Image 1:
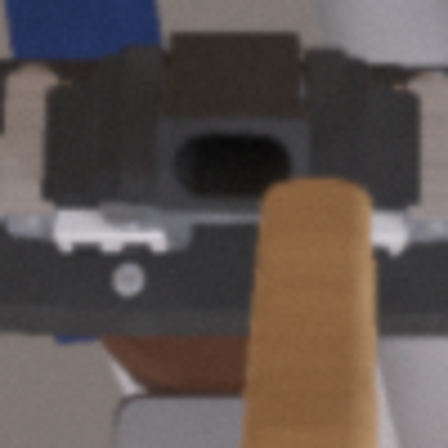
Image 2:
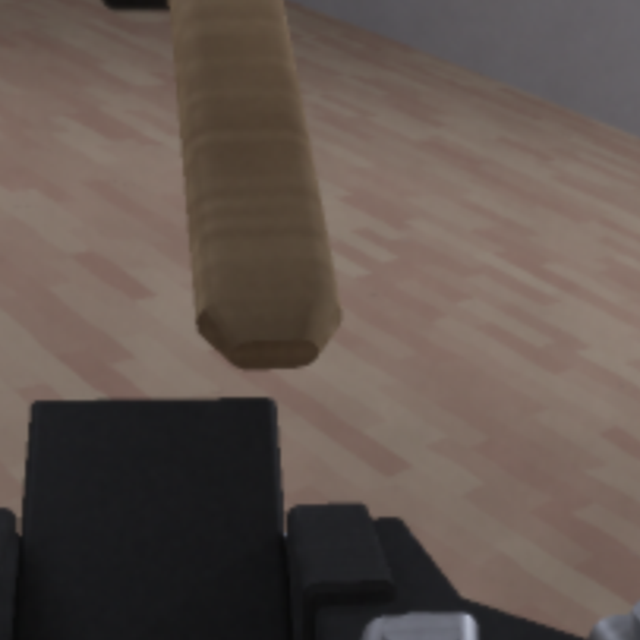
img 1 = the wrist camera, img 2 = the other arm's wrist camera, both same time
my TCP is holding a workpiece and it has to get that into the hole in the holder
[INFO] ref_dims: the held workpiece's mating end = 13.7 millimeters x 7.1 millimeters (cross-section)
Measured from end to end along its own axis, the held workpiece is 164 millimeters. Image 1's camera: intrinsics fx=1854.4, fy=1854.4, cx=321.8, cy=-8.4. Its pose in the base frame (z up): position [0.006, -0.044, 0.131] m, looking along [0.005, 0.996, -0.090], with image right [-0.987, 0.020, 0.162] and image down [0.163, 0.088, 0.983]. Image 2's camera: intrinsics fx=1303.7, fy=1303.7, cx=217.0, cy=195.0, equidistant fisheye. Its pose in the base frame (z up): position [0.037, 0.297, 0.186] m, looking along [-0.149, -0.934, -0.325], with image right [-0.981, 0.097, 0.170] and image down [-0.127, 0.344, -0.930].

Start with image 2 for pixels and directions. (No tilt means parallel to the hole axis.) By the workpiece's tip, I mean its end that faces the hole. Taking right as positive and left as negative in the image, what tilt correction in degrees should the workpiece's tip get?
-3°
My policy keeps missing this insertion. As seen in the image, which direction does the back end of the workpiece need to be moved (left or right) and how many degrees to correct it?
Right, 3 degrees
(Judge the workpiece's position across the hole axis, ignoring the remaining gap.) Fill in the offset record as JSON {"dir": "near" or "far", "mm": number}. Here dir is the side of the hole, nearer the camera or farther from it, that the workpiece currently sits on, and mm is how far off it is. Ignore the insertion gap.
{"dir": "far", "mm": 1}
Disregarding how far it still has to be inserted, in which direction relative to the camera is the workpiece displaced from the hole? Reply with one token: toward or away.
away
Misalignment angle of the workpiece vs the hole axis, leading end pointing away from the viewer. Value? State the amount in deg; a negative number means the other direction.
3
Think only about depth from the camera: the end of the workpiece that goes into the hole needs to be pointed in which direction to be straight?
Toward the camera
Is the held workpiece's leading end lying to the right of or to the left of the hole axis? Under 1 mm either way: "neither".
Right
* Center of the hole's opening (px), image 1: (233, 166)
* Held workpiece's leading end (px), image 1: (317, 194)
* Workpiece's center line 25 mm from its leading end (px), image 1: (314, 289)
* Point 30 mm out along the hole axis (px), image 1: (231, 261)
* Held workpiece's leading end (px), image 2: (274, 355)
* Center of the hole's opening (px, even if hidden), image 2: (155, 449)
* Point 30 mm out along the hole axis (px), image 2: (157, 210)
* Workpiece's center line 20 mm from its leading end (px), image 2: (253, 199)
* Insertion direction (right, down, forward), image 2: [0.03, 0.66, -0.75]
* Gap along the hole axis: 11 mm
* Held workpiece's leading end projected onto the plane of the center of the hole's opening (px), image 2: (281, 452)
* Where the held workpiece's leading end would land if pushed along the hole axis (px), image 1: (313, 162)
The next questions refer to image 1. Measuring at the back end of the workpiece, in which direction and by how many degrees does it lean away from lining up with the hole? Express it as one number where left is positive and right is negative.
+3°
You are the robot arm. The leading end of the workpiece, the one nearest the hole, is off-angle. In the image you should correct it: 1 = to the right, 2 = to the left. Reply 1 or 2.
2
